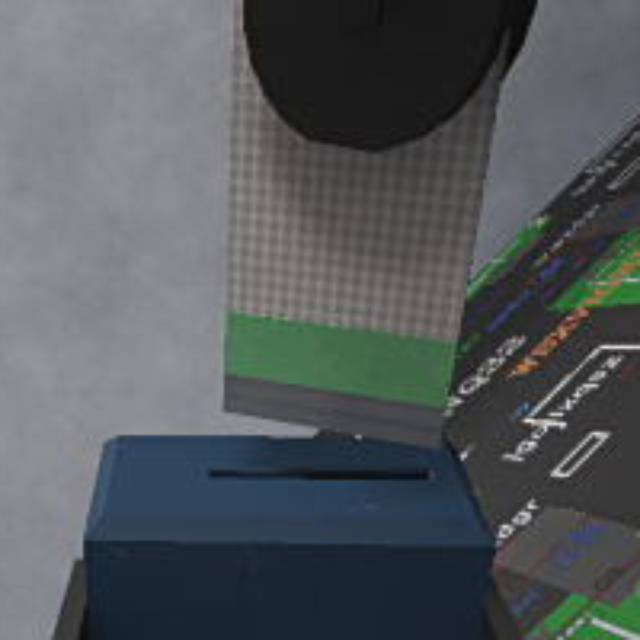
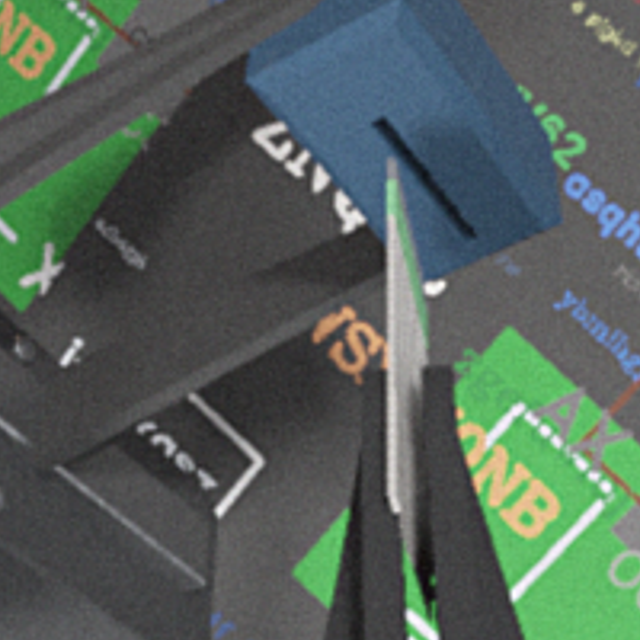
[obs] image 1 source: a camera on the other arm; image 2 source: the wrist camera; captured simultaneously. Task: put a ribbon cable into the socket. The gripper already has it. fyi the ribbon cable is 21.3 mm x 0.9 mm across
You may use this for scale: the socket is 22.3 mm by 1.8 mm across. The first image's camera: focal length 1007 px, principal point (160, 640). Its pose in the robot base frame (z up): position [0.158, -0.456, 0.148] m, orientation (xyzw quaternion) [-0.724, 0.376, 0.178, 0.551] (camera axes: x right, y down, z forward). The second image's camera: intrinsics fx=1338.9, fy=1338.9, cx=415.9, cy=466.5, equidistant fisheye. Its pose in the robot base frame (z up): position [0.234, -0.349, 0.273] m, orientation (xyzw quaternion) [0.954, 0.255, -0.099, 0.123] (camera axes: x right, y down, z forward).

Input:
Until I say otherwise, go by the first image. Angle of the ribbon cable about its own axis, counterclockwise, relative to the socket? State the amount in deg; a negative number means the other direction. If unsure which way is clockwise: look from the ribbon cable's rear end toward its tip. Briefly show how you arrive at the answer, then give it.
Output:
Across its tip, its midline runs from (224, 410) to (440, 447)
Matched to the socket, that would run from (217, 427) to (440, 429)
So it's rolled about 22° clockwise
=> -22
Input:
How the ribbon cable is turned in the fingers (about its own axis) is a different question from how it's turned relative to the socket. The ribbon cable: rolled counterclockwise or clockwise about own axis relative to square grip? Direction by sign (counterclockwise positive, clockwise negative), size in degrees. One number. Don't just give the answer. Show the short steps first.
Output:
Across its tip, its midline runs from (224, 410) to (440, 447)
Square in the fingers, that would run from (231, 404) to (435, 453)
So it's rolled about 8° counterclockwise
=> 8
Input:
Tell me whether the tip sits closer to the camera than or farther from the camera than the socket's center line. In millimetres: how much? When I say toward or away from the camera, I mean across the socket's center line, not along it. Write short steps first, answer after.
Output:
The first image: tip at (328, 428), socket at (319, 473)
The second image: tip at (407, 227), socket at (427, 183)
Let g be the gap along the axis, d the offset away from the first image's camera, and s the offset to the right in the first image
s ≈ 0.4 mm
In the first image it looks 4.3 mm out along the axis: 0.89 g + 0.46 d = 4.3
In the second image it looks -2.5 mm across the axis (right is positive): 0.92 d + 0.39 s = -2.5
Solving: g = 6.3 mm, d = -2.9 mm
=> 2.9 mm closer
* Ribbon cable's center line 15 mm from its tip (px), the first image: (343, 267)
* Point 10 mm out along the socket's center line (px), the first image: (328, 379)
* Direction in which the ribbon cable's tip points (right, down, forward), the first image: [0.01, 0.80, 0.60]
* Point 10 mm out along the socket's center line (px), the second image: (429, 237)
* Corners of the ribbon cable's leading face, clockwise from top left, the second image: (386, 158), (394, 157), (426, 291), (418, 292)
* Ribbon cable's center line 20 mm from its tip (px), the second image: (409, 348)
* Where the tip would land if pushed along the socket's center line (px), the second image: (406, 194)
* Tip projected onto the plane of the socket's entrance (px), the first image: (322, 487)
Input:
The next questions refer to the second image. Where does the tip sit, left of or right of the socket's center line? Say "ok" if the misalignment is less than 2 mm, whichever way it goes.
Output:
Left
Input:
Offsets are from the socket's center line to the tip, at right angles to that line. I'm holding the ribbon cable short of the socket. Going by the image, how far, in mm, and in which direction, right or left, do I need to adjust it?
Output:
2.5 mm, right
